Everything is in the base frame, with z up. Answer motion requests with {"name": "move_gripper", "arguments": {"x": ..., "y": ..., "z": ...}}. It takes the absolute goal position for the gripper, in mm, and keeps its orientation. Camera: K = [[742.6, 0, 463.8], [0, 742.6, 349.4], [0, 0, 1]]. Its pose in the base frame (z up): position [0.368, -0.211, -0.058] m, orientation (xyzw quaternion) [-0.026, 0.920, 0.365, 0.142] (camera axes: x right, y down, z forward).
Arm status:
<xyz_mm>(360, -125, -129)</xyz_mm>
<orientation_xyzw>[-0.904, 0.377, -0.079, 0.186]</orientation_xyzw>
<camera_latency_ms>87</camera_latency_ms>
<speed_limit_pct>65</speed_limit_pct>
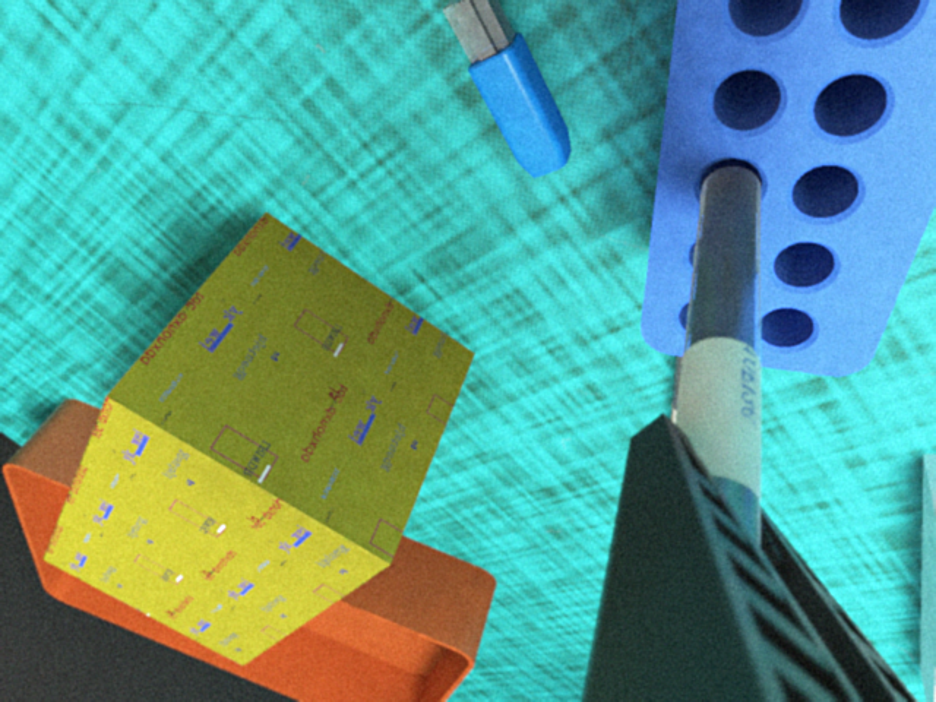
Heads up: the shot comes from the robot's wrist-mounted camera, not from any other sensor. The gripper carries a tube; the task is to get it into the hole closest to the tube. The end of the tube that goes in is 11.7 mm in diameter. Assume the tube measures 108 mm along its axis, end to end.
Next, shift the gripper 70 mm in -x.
{"name": "move_gripper", "arguments": {"x": 290, "y": -125, "z": -129}}
